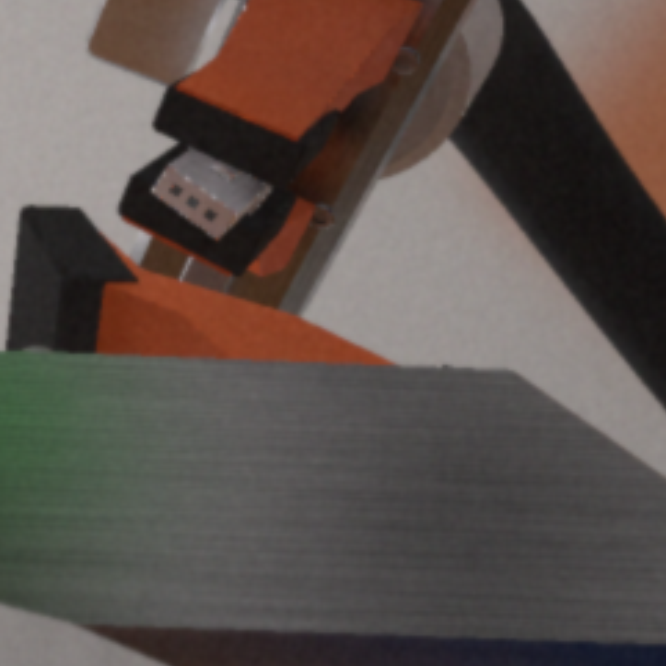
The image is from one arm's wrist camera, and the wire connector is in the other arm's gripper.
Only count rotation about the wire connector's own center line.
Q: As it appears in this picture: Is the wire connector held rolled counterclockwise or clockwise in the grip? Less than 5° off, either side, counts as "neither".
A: Clockwise
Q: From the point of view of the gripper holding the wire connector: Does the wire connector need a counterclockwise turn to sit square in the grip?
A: No
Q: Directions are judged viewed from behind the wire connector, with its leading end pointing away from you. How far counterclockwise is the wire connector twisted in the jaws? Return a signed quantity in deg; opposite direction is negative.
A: 10
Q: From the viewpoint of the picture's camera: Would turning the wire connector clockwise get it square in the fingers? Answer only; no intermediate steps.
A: No
